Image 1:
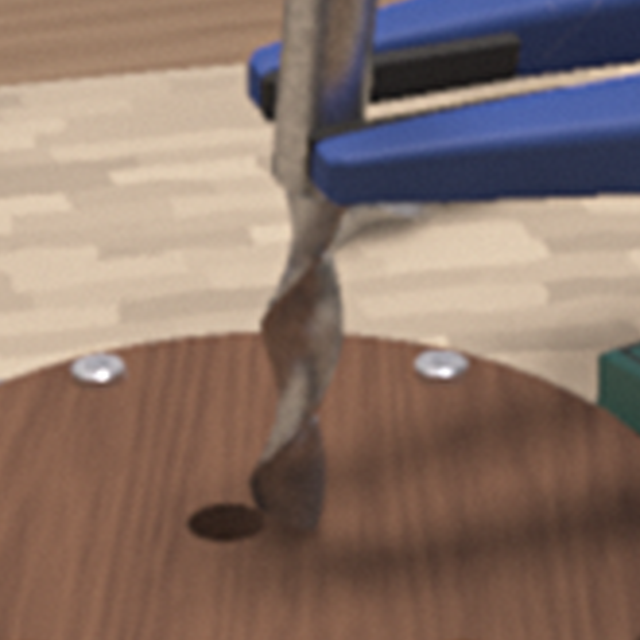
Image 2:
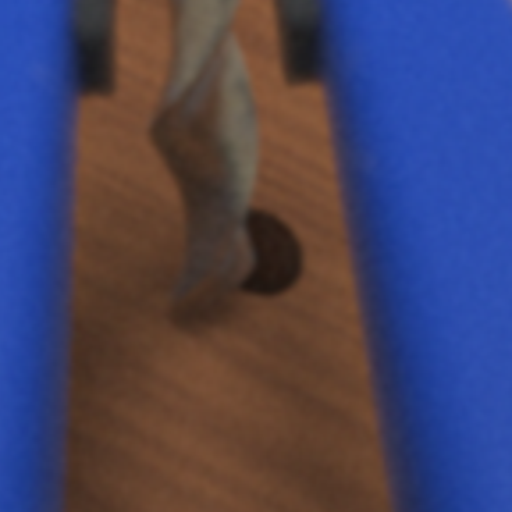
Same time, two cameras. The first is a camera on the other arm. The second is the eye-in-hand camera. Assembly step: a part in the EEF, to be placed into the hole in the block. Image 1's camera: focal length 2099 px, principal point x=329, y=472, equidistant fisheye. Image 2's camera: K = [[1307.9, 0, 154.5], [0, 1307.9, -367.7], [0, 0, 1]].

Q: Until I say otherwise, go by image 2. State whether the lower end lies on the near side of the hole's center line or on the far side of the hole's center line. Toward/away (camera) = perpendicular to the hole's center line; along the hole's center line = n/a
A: near side

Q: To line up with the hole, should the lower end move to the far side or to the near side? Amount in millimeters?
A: 6.6 mm to the far side

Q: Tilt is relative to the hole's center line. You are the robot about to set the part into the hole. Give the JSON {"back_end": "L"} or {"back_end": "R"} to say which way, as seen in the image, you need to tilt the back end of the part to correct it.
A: {"back_end": "R"}

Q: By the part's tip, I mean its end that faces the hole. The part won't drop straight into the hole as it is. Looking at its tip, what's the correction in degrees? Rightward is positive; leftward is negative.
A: -14°

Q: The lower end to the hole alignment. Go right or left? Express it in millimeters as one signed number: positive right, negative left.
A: 2.7

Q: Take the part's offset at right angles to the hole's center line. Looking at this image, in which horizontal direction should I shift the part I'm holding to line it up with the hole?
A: To the right.
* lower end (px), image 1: x=285, y=510
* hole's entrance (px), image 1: x=226, y=522
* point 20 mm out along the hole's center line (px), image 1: x=218, y=359
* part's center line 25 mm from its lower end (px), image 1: x=301, y=331
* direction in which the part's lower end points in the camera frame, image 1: [-0.08, 0.74, 0.67]
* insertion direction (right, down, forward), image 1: [0.02, 0.88, 0.48]
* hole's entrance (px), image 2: x=255, y=250
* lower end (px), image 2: x=211, y=278
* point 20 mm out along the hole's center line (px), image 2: x=311, y=93
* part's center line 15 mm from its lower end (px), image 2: x=204, y=154
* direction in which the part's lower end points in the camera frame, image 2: [0.06, 0.88, 0.47]
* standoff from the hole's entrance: 2.7 mm
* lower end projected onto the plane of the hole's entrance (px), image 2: x=205, y=297
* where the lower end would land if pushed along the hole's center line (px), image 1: x=285, y=531

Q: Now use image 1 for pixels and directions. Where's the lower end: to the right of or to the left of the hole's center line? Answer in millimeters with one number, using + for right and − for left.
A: 6.6

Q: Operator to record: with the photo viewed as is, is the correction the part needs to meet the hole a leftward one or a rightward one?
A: Leftward

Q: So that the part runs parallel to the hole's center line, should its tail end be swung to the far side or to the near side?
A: far side
